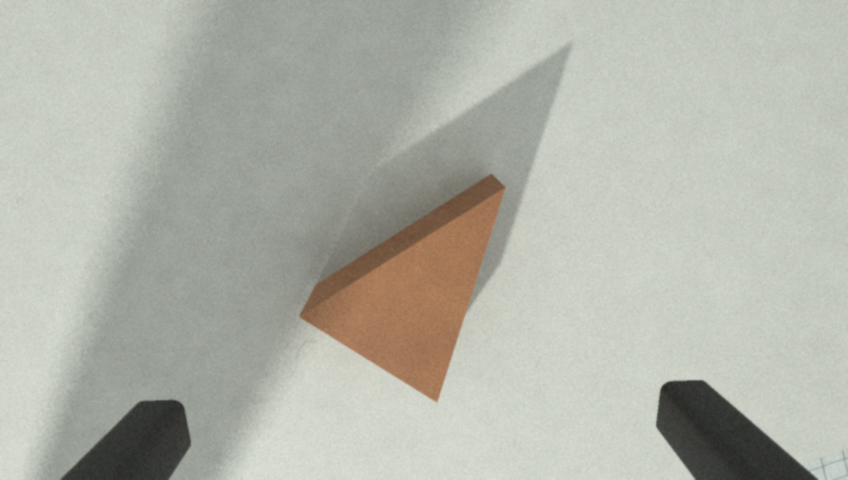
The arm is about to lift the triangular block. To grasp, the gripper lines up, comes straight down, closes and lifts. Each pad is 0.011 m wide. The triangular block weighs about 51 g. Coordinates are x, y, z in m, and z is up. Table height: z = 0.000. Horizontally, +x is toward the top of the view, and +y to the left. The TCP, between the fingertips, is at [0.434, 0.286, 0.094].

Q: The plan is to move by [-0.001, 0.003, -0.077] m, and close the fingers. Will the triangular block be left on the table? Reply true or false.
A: false

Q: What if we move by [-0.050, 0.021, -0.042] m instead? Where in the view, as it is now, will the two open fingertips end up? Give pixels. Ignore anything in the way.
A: [201, 476] and [497, 464]

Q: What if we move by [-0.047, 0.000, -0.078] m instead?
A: [299, 398] and [539, 389]

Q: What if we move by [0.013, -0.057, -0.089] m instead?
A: [453, 232] and [699, 224]

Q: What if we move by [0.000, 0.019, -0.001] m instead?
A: [90, 422] and [557, 404]
